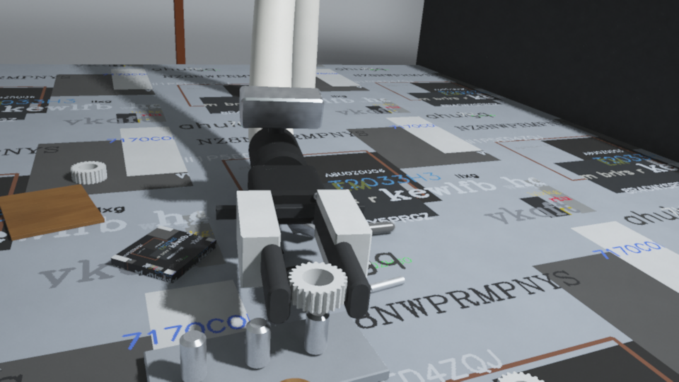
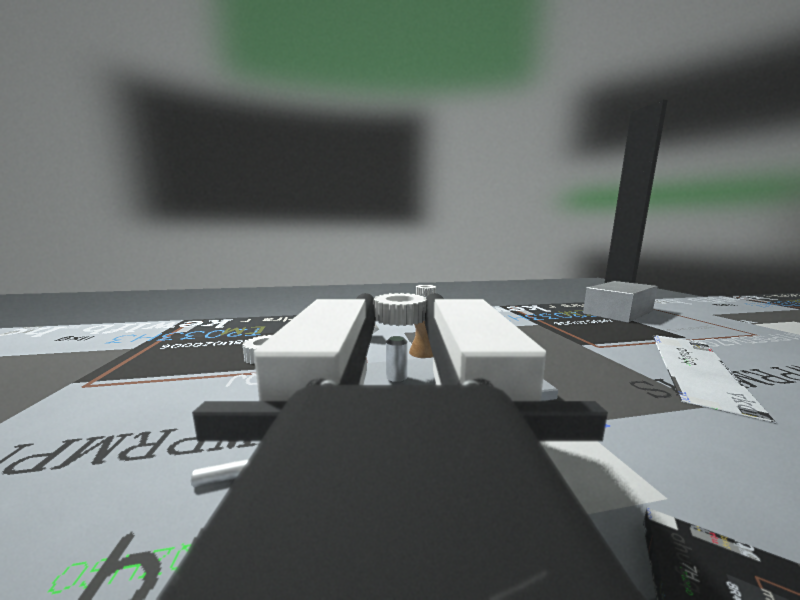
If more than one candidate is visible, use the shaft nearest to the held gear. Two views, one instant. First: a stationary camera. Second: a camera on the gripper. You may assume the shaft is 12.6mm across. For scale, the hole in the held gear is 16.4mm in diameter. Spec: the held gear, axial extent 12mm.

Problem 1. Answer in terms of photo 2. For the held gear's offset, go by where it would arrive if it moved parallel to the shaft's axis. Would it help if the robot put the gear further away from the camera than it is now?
No
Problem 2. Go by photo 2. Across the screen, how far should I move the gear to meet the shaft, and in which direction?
2 mm to the left
